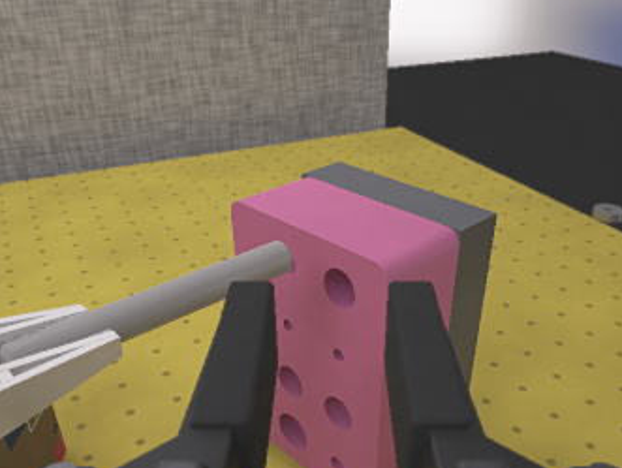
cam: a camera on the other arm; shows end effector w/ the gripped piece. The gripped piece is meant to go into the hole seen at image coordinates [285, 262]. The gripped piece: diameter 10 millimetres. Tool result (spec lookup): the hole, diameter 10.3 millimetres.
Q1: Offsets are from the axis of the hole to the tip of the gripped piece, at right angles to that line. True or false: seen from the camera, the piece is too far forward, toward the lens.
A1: True
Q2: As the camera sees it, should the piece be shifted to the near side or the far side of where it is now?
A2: the far side
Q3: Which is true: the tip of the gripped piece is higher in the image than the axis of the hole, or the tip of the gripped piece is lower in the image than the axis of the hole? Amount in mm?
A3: Higher, 2 mm
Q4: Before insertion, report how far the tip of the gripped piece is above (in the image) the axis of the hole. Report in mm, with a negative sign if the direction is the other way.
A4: 2
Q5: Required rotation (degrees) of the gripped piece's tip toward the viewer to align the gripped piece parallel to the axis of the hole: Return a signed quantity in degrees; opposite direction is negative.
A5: 0
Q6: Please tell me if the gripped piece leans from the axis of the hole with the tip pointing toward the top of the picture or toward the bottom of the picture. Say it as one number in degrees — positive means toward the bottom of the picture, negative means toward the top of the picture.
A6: 1
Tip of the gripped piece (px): (284, 255)
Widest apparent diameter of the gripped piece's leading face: 24 px
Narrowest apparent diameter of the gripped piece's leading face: 14 px
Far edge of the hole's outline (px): (277, 265)
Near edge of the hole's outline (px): (292, 258)
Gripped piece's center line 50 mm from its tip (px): (131, 317)
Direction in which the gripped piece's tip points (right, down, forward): [0.72, -0.38, 0.58]
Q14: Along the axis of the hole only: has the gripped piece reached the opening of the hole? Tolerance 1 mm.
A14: No
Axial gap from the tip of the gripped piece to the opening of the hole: 19 mm
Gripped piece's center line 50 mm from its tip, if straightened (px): (133, 319)
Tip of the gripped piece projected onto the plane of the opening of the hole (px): (330, 236)
